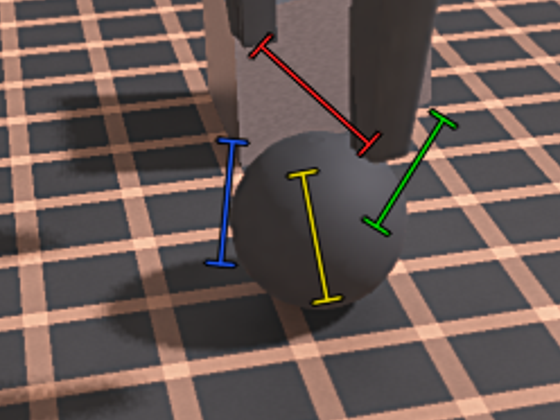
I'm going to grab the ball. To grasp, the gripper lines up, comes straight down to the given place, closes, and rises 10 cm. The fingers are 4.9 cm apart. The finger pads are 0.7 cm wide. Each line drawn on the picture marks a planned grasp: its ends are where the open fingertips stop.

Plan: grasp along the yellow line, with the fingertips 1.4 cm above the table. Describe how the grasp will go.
It's held firmly, and lifts cleanly.
